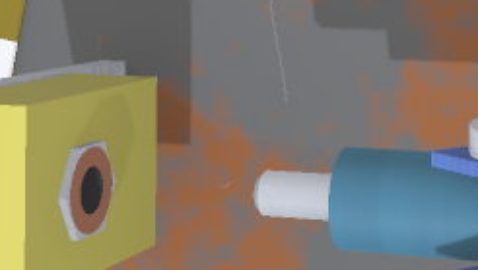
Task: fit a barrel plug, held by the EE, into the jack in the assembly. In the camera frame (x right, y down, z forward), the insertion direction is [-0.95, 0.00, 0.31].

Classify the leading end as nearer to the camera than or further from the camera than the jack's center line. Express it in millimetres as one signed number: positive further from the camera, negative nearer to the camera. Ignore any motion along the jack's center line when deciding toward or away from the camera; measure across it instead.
6
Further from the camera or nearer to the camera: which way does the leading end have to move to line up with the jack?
nearer
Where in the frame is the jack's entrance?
[91, 190]
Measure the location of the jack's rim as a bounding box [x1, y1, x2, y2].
[79, 165, 102, 214]
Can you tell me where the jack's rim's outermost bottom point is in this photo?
[89, 214]
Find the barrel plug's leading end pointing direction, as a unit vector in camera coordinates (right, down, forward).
[-0.95, 0.00, 0.31]
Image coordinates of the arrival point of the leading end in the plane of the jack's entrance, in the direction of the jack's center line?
[113, 182]
